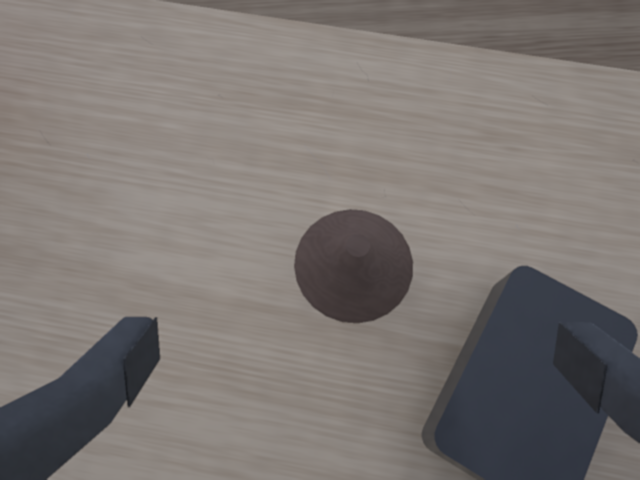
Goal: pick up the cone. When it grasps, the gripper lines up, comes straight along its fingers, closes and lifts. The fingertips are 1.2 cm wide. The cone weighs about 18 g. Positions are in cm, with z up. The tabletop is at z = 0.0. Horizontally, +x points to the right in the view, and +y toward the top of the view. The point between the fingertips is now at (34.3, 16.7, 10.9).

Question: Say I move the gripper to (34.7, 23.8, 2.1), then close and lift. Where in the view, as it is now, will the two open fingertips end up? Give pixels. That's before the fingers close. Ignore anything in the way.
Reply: (239, 214) and (458, 217)

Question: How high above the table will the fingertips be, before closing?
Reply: 2.1 cm

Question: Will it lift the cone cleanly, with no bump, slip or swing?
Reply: No

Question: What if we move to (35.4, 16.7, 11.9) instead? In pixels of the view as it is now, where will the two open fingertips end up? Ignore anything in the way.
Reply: (192, 331) and (621, 336)

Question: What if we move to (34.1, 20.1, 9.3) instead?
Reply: (178, 237) and (509, 241)

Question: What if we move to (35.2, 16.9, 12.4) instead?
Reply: (178, 321) and (624, 327)
